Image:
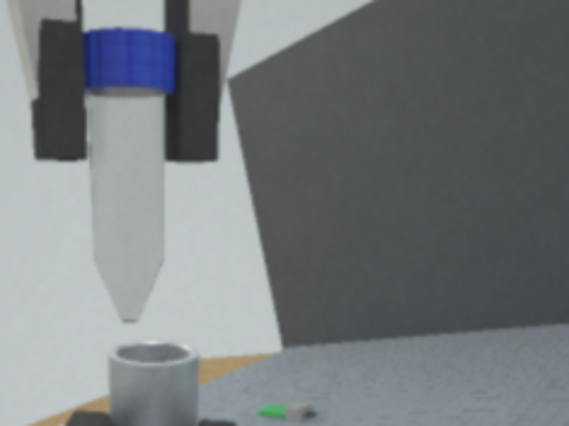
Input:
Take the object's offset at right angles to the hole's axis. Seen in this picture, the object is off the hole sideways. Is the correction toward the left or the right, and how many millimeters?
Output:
Toward the right, 4.7 mm
